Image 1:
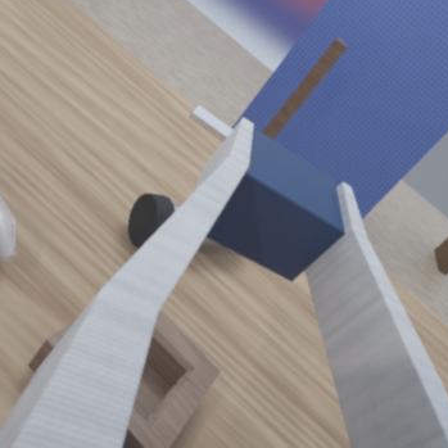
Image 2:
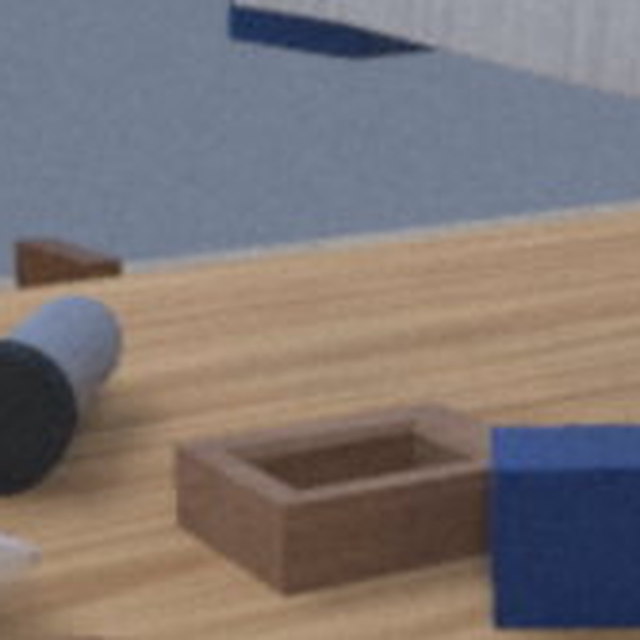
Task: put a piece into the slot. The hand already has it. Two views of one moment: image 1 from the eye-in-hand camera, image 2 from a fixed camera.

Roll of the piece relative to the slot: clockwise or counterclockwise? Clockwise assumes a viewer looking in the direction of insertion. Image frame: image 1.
counterclockwise
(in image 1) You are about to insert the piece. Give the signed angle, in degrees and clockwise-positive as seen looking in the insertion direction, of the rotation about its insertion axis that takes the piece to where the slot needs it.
+28°
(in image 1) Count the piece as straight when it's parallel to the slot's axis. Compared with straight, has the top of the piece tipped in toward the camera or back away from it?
It has tipped 6 degrees in toward the camera.
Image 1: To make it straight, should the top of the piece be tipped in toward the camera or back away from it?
It should be tipped 6 degrees back away from the camera.
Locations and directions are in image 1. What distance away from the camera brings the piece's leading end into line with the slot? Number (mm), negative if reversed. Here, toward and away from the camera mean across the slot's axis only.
0
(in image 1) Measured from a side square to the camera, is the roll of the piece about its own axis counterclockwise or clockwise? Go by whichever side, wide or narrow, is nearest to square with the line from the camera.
counterclockwise
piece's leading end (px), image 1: (246, 228)
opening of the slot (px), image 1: (137, 356)
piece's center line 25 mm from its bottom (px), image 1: (293, 178)
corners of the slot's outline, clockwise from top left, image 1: (78, 342), (127, 303), (189, 368), (149, 419)
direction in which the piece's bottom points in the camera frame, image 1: [-0.60, 0.68, 0.42]
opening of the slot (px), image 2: (361, 452)
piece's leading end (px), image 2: (351, 43)
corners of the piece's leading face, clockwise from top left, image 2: (231, 40), (349, 28), (466, 46), (354, 60)
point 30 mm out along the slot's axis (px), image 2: (357, 287)
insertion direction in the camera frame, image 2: [0.01, 0.99, 0.17]
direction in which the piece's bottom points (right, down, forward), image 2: [-0.08, 0.97, 0.22]
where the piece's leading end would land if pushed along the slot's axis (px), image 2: (360, 451)
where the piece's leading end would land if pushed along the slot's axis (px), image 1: (138, 355)
